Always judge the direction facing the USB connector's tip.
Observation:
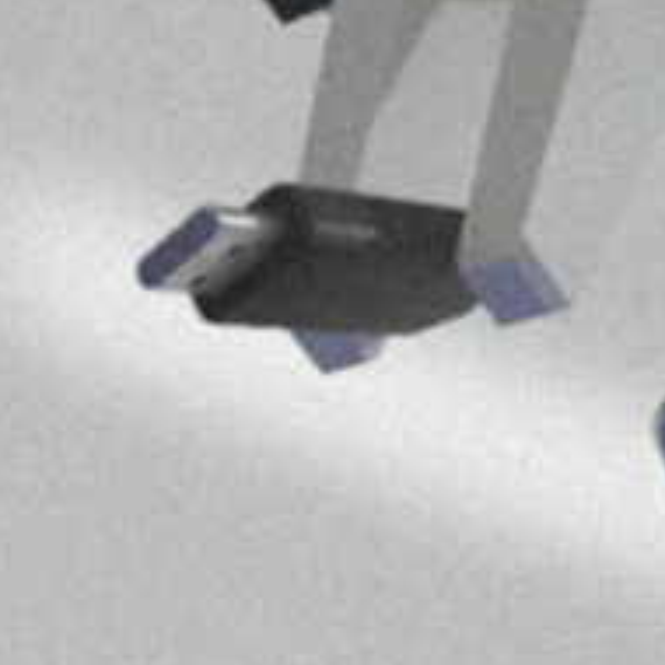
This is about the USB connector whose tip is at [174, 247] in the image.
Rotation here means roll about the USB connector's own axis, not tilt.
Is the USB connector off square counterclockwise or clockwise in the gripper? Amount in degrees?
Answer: counterclockwise, 18.5°
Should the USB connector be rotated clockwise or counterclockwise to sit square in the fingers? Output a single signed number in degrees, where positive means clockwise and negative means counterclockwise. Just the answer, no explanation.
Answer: 18.5
